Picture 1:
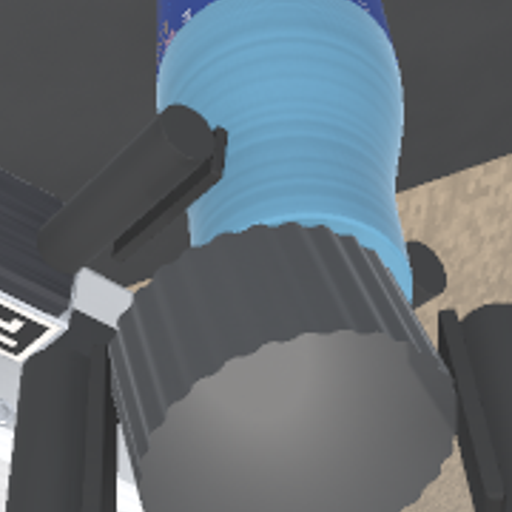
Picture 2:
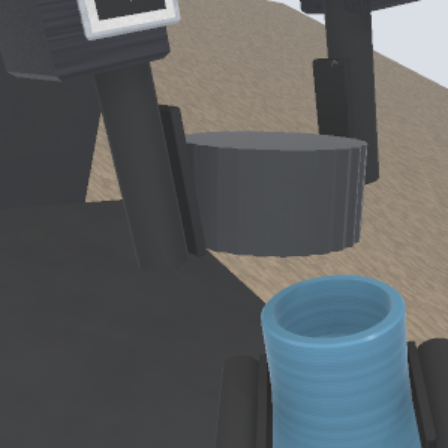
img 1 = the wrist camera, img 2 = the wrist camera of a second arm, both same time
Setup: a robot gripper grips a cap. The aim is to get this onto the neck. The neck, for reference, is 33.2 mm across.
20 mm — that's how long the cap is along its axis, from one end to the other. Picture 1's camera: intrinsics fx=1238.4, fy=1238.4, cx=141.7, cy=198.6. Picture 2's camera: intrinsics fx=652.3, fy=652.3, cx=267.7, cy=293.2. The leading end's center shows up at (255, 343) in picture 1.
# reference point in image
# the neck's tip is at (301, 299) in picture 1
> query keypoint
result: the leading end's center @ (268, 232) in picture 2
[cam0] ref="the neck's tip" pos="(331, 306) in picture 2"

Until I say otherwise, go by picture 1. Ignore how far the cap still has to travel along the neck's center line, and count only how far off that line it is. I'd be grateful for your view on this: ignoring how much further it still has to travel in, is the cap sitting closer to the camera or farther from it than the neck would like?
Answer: closer
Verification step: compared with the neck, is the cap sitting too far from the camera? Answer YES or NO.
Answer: NO
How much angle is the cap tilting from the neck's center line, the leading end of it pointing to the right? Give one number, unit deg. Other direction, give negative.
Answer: -13
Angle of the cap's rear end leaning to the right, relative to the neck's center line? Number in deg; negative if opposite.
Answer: 13
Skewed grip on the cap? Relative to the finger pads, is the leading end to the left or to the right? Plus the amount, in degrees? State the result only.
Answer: left, 12°
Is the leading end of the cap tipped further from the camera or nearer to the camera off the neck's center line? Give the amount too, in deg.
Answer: further, 1°
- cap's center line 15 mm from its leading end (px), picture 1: (288, 424)
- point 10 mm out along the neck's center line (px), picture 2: (327, 267)
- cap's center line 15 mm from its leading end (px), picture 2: (270, 165)
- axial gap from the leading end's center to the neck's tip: 18.5 mm
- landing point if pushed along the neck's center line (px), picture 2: (279, 305)
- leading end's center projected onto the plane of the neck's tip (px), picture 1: (249, 252)
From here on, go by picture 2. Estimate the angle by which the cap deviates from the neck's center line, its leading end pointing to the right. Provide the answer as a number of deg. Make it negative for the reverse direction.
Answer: -9
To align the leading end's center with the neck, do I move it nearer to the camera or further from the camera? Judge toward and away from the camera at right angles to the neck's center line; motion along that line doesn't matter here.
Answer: nearer
